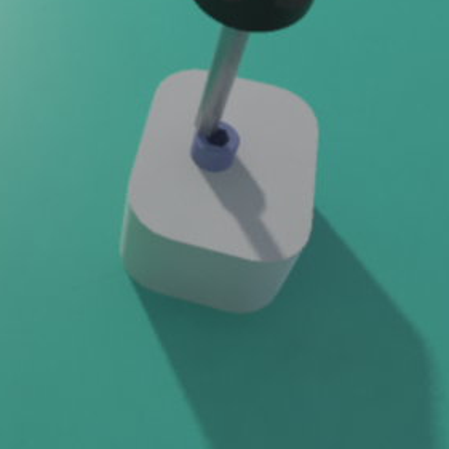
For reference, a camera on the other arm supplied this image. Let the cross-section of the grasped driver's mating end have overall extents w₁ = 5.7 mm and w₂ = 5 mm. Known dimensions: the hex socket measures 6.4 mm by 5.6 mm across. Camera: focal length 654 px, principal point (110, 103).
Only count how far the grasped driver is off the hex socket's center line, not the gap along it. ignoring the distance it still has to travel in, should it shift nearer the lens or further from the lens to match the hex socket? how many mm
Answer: nearer the lens, 1.3 mm

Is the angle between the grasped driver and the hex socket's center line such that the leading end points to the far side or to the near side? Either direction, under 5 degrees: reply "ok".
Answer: far side

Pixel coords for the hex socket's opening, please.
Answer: (217, 136)

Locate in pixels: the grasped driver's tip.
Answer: (205, 127)

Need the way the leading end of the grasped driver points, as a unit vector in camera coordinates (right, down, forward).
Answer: [-0.03, 0.52, 0.85]

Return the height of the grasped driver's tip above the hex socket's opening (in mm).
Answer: 0.5

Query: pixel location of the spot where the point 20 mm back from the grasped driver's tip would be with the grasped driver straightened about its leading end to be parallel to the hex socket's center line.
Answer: (221, 70)

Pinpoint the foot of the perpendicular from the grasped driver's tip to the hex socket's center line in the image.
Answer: (217, 135)
